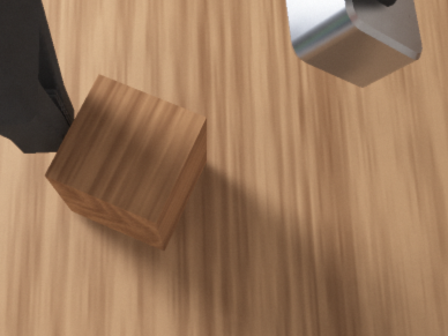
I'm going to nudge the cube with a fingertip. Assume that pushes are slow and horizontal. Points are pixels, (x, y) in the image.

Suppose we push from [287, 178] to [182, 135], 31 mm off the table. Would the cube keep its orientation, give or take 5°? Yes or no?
No
